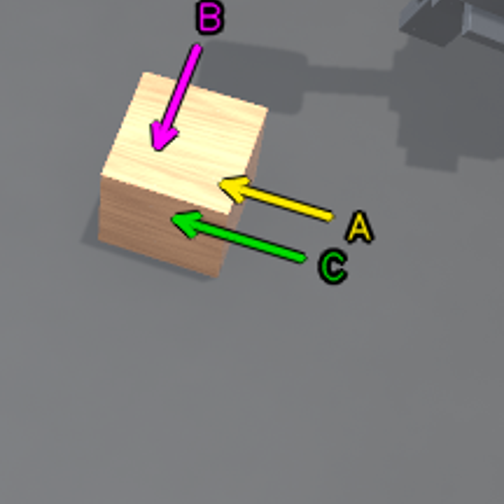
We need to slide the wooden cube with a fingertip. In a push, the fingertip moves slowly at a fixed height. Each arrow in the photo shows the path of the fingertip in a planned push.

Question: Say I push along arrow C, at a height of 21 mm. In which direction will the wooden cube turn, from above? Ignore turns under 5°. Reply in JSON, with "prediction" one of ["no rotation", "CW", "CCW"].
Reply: {"prediction": "CW"}

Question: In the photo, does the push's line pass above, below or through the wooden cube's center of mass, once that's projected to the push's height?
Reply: Below it

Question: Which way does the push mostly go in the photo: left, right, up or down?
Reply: left

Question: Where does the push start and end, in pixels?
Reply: From [301, 258] to [177, 219]
